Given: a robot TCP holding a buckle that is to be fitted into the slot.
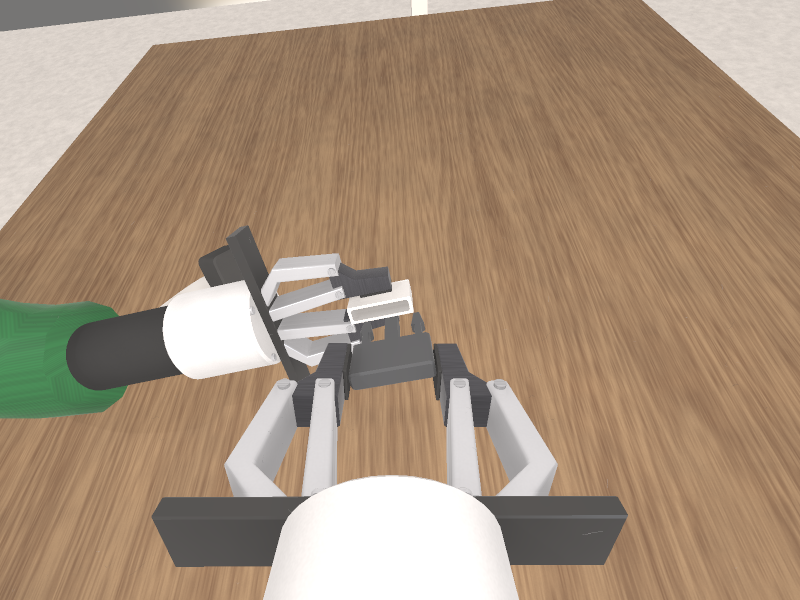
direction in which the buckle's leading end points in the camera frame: [-0.01, -0.46, 0.89]
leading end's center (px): (392, 321)
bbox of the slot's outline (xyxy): [350, 299, 410, 321]
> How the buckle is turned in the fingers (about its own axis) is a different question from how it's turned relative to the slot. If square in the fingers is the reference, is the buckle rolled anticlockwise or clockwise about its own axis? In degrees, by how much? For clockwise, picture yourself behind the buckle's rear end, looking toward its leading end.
anticlockwise, 12°
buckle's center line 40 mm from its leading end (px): (392, 369)
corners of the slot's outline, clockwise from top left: (350, 310), (407, 299), (410, 310), (353, 321)
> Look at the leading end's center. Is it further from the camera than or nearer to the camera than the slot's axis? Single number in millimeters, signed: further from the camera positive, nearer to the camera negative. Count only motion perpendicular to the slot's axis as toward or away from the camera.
-5.6
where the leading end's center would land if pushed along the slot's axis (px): (392, 302)
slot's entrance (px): (380, 310)
